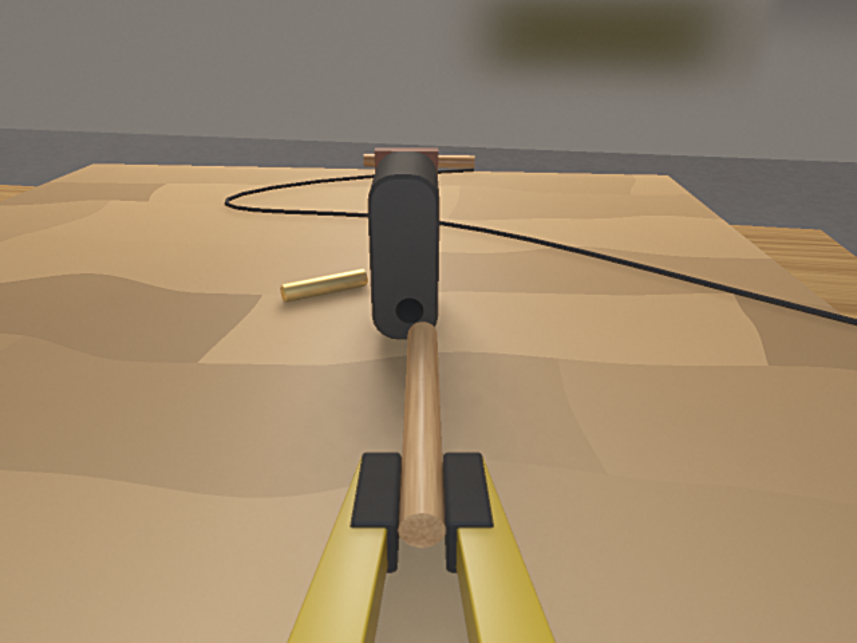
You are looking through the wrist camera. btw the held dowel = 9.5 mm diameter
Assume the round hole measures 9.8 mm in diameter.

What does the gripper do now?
Shift the held dowel 4.6 mm to the left and 1.1 mm nearer to the camera. Then slide it straight in.
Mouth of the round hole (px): (409,310)
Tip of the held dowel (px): (422,335)
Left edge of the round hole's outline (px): (395,310)
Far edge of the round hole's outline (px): (409,323)
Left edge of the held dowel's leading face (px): (408,334)
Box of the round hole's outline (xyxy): [395, 298, 423, 323]
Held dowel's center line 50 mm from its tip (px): (422,429)
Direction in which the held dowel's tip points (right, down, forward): [-0.01, -0.46, 0.89]
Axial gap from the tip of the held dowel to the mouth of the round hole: 15.4 mm
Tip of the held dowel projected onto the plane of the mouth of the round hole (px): (422,313)
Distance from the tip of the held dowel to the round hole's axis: 4.7 mm
